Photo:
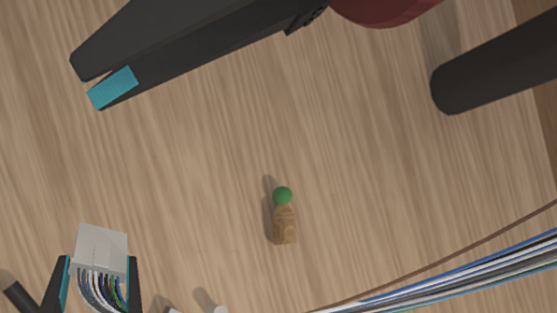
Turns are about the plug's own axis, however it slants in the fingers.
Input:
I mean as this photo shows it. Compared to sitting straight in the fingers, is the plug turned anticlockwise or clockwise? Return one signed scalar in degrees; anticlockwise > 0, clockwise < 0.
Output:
-18
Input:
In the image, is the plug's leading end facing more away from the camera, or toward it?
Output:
away
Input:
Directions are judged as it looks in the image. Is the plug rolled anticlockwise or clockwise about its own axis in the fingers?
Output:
clockwise
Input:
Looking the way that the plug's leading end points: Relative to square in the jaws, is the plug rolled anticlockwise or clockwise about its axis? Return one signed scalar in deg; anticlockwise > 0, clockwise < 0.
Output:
-18
